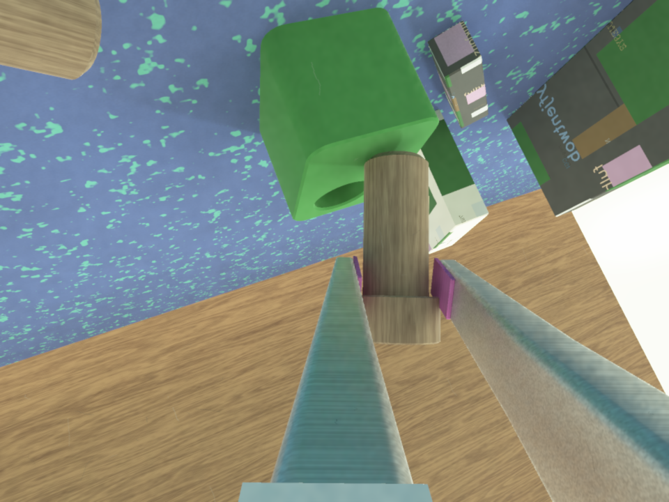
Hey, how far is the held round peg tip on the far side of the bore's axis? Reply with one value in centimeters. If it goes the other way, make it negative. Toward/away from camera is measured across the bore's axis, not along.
-2.52
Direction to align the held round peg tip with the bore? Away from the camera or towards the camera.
Away
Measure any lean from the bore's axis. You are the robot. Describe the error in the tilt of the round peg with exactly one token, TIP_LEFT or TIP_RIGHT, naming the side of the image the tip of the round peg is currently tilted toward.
TIP_RIGHT
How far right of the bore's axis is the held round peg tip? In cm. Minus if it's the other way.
2.35
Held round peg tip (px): (396, 159)
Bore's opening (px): (342, 196)
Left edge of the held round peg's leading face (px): (370, 160)
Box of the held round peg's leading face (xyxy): [370, 150, 422, 167]
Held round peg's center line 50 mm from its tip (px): (395, 307)
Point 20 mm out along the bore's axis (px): (360, 240)
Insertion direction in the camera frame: [-0.36, -0.91, 0.19]
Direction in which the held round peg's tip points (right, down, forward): [0.02, -0.99, 0.11]
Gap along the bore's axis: 0.36 cm
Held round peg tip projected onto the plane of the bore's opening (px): (392, 150)
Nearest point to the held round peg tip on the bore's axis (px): (345, 204)
